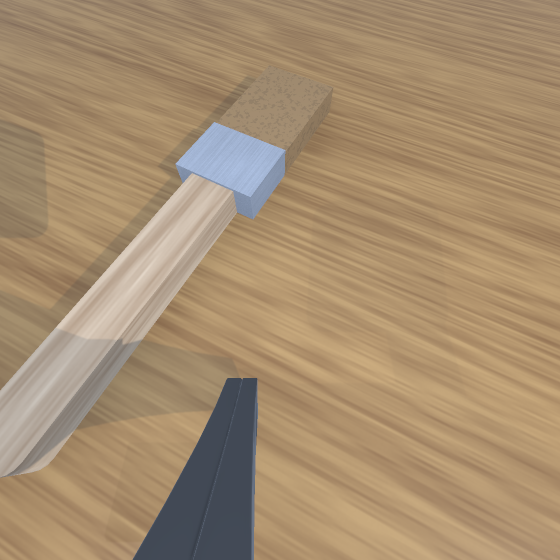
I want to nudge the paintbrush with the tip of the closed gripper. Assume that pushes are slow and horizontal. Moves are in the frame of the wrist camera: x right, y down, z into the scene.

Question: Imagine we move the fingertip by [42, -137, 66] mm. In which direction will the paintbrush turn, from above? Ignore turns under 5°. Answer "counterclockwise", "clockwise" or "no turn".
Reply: no turn
